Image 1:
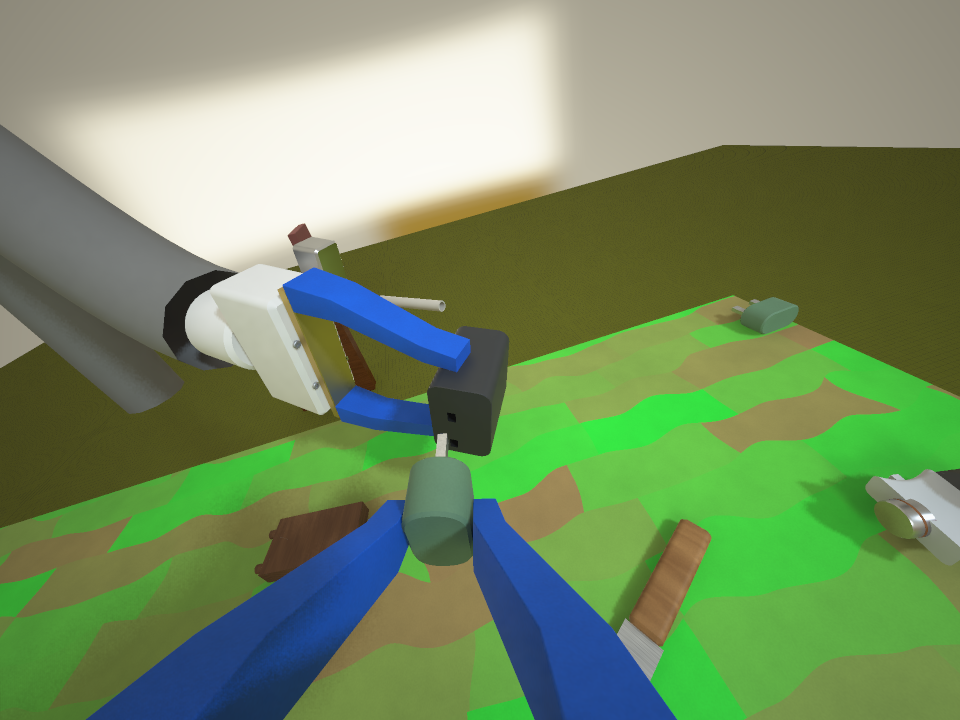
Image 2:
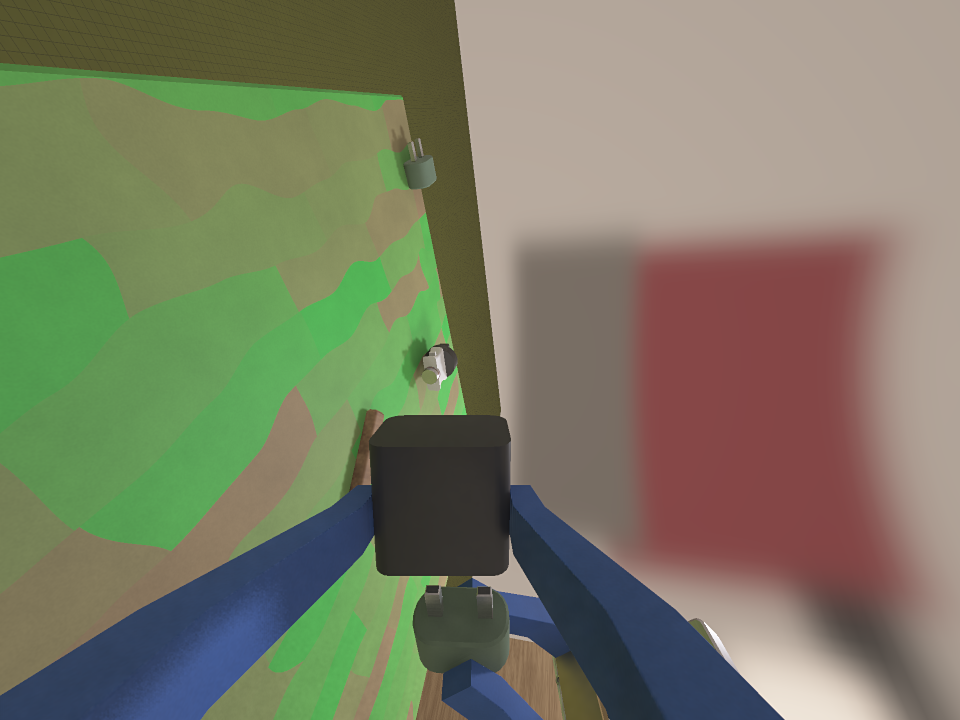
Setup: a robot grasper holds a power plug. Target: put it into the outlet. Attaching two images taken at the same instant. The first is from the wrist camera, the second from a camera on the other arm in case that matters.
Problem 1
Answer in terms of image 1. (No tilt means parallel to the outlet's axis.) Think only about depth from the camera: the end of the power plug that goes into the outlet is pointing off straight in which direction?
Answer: Away from the camera

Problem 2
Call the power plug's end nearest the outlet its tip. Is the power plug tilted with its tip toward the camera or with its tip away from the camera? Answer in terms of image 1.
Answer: It's tilted 6° with its tip away from the camera.

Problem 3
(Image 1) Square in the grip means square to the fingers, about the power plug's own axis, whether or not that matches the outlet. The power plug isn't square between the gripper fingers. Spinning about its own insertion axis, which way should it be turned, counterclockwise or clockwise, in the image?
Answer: clockwise

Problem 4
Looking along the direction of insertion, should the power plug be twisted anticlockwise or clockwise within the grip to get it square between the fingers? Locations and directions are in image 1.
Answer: clockwise

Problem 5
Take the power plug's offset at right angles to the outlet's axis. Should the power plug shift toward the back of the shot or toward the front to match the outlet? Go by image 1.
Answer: Toward the back

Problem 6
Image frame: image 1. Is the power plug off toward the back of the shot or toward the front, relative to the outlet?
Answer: Toward the front

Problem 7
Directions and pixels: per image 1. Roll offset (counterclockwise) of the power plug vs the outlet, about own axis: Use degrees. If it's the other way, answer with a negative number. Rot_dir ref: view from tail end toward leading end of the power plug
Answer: 4

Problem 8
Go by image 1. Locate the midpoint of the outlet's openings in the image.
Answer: [452, 431]

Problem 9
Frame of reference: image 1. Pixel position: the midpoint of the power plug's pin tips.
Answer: [446, 452]

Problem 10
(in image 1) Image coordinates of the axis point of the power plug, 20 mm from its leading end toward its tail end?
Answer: [443, 493]

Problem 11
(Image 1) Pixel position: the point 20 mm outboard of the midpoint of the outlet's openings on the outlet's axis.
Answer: [441, 463]

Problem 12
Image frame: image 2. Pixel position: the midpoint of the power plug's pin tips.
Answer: [458, 589]

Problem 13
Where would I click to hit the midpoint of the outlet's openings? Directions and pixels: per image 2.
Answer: [427, 553]

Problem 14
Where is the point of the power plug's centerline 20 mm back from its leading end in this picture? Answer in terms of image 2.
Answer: [461, 618]

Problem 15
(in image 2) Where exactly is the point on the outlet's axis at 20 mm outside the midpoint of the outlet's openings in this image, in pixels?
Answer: [429, 596]

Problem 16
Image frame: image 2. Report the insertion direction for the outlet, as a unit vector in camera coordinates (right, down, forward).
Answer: [0.00, -0.99, -0.17]

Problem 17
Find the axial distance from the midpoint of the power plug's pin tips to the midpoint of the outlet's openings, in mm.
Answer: 20.8

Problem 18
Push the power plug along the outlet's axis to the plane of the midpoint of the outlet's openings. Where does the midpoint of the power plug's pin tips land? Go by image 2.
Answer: [457, 546]

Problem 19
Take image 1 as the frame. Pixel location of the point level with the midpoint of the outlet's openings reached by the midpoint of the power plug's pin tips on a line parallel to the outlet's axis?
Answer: [459, 418]
